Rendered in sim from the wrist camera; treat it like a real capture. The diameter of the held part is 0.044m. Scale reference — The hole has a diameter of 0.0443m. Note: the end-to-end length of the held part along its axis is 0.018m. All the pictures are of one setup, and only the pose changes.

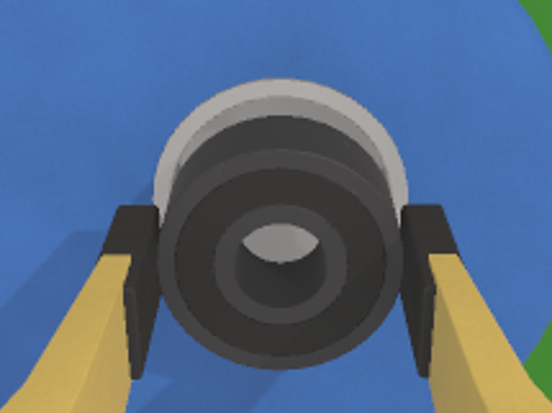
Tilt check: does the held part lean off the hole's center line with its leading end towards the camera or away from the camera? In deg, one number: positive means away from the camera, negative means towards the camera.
0
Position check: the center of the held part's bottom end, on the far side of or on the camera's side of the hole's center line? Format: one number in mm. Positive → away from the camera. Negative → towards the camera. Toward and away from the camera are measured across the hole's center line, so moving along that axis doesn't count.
0.0
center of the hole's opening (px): (281, 203)
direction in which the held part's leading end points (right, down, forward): [-0.02, -0.44, 0.90]

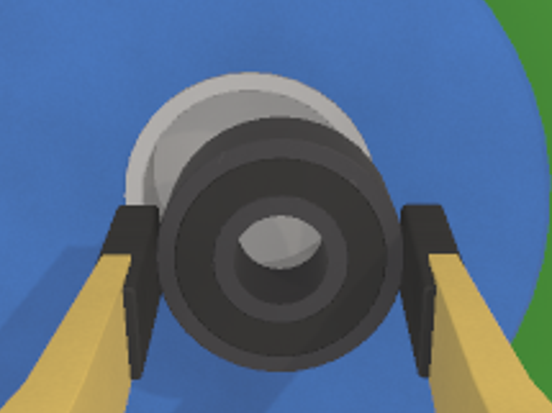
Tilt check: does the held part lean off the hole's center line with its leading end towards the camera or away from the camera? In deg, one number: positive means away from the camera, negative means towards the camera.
+2
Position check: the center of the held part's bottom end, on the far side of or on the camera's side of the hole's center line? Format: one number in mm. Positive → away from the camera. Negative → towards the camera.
+1.7
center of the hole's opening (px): (251, 198)
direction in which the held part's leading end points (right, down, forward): [-0.03, -0.34, 0.94]
